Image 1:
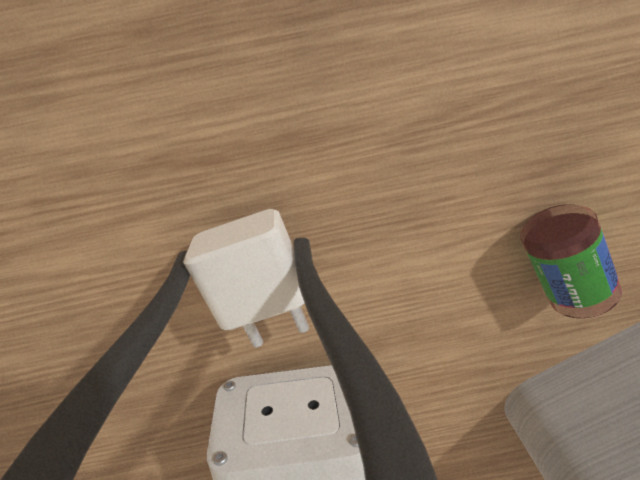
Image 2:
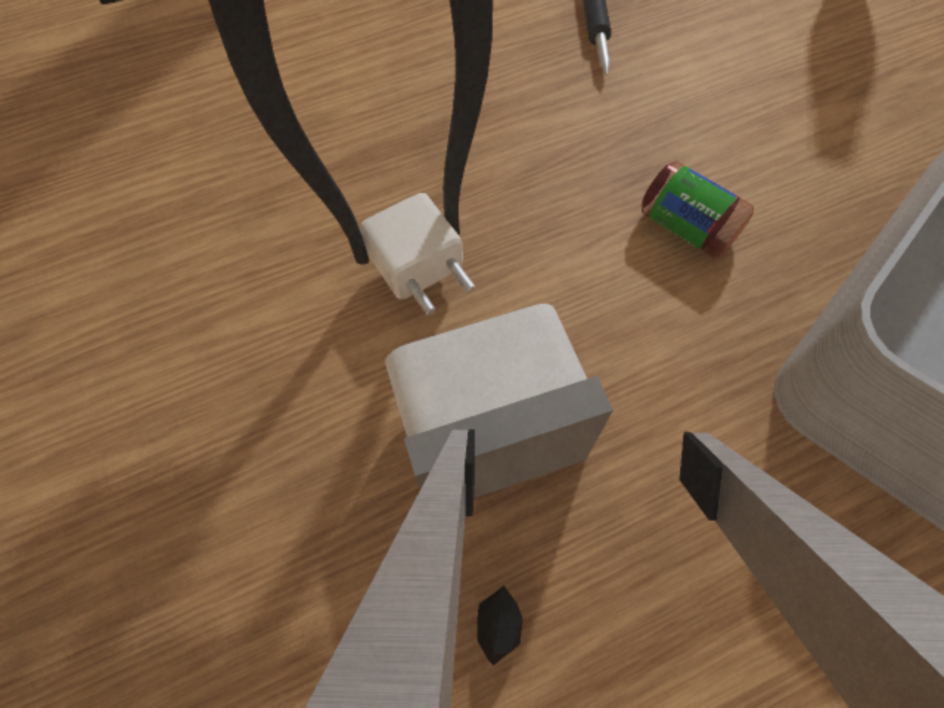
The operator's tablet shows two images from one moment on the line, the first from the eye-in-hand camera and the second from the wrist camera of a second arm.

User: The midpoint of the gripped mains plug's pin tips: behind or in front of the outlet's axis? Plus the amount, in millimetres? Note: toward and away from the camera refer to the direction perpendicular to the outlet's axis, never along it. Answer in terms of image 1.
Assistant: Behind, 8 mm
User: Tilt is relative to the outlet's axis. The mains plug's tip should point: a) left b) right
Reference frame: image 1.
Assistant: a
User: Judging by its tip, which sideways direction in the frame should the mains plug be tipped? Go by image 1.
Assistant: Left
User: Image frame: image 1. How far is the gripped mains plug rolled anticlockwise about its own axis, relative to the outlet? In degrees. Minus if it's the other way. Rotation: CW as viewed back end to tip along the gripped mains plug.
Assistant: 0.0
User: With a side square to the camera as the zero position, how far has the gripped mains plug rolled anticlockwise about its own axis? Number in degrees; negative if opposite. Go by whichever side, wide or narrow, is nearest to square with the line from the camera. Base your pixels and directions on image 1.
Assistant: -15.2
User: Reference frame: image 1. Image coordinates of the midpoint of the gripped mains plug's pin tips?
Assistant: (281, 336)
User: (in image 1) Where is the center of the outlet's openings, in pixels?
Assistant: (290, 407)
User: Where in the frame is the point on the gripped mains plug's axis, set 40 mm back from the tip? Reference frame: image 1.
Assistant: (240, 252)
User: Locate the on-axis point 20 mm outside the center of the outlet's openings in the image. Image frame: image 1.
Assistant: (284, 371)
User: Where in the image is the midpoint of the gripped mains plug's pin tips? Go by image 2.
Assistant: (451, 301)
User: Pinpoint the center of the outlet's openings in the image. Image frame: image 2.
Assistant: (475, 357)
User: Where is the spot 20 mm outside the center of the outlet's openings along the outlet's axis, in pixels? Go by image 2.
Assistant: (458, 312)
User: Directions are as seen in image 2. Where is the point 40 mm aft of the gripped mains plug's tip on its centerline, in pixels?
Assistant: (403, 234)
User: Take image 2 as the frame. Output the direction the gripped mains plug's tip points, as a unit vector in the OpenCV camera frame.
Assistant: [0.53, 0.76, -0.38]
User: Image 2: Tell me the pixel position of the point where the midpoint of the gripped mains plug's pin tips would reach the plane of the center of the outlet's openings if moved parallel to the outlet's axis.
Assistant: (476, 366)
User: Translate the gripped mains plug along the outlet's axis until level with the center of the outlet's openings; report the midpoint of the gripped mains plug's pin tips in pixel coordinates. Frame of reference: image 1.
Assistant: (290, 393)
